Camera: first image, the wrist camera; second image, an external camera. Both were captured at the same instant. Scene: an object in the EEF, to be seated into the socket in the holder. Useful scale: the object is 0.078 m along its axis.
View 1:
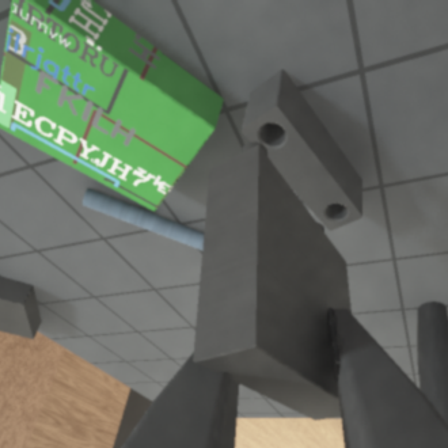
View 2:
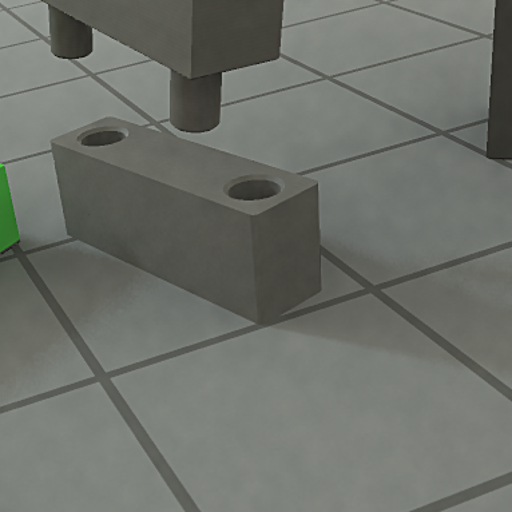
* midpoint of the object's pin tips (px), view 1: (287, 194)
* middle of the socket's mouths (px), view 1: (307, 177)
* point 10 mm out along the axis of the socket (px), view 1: (305, 195)
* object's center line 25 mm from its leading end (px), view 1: (288, 247)
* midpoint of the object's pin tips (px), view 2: (128, 85)
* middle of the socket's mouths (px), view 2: (172, 159)
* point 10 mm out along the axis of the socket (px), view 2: (166, 111)
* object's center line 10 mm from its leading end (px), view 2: (127, 34)
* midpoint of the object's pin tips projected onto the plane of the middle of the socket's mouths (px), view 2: (137, 155)
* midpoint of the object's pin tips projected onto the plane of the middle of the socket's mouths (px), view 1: (290, 167)

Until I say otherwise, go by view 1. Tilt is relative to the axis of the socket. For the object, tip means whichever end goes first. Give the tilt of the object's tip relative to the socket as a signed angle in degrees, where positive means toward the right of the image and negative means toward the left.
-6.9°

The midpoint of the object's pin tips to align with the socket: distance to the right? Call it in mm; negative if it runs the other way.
+7.0

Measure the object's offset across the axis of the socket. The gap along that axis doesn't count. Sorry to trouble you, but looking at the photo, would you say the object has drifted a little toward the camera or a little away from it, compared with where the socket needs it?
toward

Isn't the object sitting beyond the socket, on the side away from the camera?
No

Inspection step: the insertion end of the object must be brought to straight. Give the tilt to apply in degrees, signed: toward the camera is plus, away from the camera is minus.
-2.3°

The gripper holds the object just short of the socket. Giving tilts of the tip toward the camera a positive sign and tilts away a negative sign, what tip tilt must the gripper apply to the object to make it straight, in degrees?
-2.3°

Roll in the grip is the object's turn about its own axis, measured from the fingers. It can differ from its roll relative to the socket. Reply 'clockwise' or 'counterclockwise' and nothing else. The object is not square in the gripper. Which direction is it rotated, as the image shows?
counterclockwise

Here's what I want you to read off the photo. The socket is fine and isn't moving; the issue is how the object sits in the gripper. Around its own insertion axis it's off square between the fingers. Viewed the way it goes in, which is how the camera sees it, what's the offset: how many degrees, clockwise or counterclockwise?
28.4 degrees counterclockwise

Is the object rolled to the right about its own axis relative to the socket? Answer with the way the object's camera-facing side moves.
yes

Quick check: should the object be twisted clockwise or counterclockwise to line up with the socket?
counterclockwise

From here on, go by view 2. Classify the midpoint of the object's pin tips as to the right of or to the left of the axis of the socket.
left

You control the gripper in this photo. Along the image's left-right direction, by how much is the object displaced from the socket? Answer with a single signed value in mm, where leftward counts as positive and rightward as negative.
+6.7 mm
